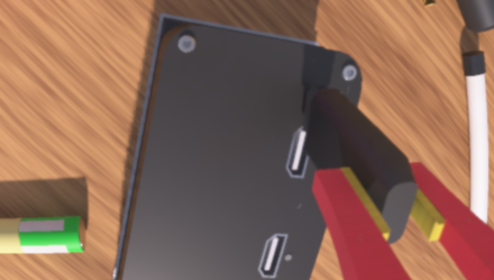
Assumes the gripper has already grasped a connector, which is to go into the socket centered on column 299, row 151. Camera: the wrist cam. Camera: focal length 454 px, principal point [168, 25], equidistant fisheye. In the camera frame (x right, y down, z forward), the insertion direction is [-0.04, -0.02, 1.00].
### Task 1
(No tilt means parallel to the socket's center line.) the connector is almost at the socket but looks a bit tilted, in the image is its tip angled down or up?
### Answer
its tip is angled up.
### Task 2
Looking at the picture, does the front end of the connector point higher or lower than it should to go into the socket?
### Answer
higher
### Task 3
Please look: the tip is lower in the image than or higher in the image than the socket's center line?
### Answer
Higher
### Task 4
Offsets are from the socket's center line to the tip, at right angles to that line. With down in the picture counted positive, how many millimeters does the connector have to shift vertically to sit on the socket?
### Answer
13.1 mm
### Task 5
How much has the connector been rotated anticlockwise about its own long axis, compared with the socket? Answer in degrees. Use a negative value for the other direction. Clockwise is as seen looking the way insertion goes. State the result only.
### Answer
10
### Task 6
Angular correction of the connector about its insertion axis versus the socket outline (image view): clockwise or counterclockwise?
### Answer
clockwise
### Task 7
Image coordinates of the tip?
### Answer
[312, 108]
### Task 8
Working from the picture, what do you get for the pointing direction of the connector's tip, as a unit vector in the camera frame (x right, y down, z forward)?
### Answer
[-0.05, -0.24, 0.97]
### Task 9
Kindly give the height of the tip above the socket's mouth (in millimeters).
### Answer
3.4
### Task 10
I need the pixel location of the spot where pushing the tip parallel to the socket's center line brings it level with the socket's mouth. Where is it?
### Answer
[307, 106]
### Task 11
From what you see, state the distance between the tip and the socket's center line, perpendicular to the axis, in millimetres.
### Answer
13.2
